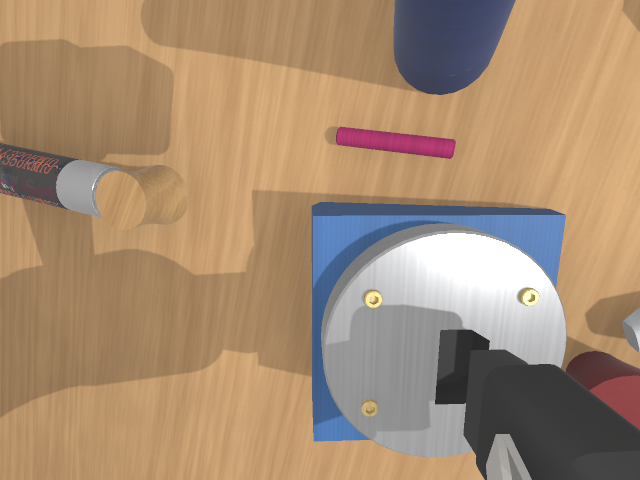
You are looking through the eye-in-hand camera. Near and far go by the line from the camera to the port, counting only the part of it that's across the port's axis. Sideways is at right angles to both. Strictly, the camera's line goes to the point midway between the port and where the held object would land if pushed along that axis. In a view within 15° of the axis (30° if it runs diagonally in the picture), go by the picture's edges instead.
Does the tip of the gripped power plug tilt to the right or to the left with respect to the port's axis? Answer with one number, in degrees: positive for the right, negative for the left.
-1
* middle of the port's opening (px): (462, 367)
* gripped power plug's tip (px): (494, 391)
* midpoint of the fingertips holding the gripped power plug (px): (553, 451)
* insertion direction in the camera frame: [-0.04, -0.21, 0.98]
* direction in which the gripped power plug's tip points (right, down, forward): [-0.07, -0.20, 0.98]
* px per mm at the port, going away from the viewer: 3.2
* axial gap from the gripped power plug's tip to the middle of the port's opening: 13.8 mm
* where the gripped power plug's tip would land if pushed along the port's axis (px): (469, 362)
